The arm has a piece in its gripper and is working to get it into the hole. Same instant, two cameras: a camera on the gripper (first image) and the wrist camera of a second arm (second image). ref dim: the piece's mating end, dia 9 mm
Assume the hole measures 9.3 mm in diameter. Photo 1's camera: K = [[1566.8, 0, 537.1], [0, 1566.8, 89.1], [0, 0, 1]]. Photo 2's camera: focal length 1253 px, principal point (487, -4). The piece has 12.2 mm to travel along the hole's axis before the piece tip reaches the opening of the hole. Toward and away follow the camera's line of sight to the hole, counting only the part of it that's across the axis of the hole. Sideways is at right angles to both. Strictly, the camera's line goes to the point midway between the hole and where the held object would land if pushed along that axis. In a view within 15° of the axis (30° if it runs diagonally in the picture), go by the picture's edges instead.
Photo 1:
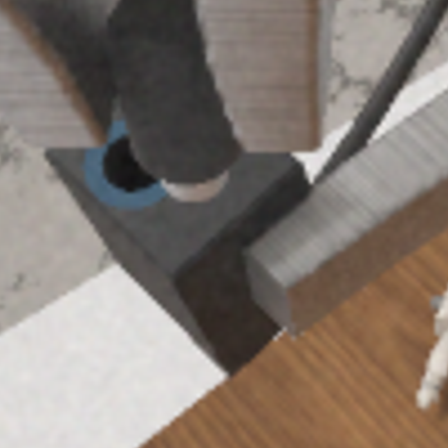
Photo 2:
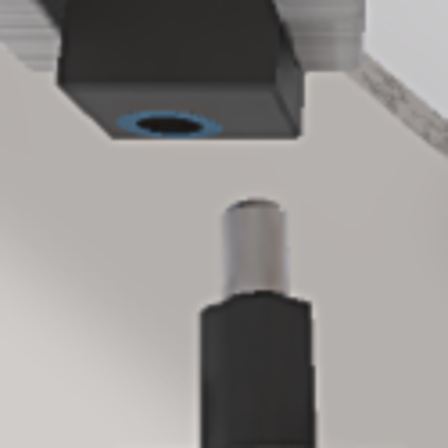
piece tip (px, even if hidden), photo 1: (195, 174)
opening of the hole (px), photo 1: (134, 161)
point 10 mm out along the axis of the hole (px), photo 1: (118, 132)
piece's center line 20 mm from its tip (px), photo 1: (184, 112)
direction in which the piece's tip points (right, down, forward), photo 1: [-0.13, 0.42, 0.90]
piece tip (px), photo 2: (254, 206)
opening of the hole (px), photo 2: (169, 125)
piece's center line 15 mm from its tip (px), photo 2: (256, 317)
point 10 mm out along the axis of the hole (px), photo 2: (163, 195)
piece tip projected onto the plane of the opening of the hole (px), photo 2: (260, 119)
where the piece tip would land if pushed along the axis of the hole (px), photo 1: (211, 207)

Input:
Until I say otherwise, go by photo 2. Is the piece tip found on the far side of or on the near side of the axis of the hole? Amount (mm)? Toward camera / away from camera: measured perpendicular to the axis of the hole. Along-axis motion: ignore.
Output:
5.7 mm to the near side

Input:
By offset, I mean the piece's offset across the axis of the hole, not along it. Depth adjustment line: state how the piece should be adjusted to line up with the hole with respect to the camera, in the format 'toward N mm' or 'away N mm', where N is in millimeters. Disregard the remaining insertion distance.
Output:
away 5.7 mm

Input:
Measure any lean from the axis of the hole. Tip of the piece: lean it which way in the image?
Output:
Right

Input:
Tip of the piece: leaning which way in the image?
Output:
Left

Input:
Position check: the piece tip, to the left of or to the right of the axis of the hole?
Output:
right

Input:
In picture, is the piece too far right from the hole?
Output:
Yes

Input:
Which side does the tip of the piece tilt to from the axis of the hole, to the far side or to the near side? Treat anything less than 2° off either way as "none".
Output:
far side

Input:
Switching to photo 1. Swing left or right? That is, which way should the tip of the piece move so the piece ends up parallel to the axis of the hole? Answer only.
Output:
right

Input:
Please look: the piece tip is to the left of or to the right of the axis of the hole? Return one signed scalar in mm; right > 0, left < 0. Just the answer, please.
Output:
+6.4

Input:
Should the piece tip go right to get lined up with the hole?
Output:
no
